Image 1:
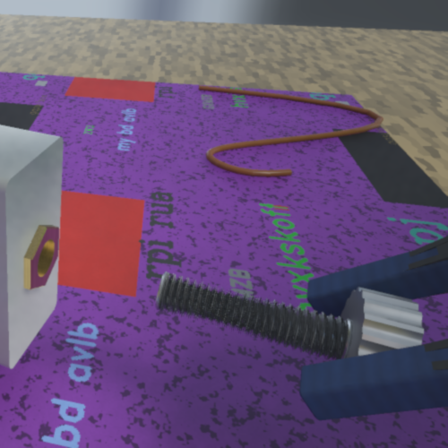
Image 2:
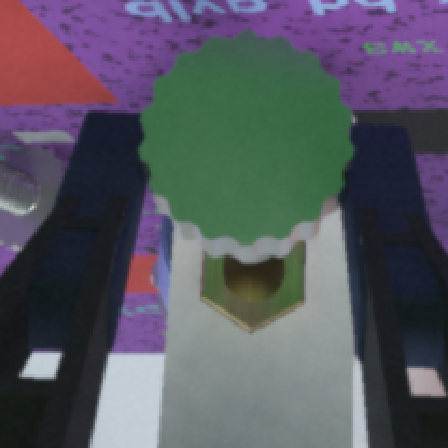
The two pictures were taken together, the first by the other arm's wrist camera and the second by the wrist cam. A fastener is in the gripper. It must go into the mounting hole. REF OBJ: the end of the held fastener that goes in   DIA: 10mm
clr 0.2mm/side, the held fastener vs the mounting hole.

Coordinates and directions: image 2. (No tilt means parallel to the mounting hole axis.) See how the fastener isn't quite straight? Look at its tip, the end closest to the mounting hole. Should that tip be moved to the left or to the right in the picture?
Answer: Left
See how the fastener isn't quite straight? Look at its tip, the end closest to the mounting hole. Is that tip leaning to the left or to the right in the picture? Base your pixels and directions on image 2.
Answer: Right
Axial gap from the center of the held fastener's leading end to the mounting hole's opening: 0.031 m
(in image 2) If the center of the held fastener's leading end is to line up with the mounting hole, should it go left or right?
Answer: Right
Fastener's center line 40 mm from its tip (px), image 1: (349, 342)
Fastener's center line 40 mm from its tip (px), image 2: (248, 155)
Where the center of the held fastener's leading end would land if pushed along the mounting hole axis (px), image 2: (248, 269)
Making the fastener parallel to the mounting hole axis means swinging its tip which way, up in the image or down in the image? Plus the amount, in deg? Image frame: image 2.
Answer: Down, 1°
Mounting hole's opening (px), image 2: (253, 268)
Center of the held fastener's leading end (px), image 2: (252, 228)
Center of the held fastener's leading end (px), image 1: (160, 290)
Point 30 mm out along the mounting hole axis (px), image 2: (258, 227)
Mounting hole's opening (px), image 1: (46, 257)
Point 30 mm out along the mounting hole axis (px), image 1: (157, 292)
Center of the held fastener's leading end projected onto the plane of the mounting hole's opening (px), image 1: (47, 255)
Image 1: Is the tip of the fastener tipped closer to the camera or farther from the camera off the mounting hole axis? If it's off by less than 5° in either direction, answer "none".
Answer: none
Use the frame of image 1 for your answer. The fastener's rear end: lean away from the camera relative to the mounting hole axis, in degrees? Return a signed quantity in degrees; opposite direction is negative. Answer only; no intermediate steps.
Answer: 1
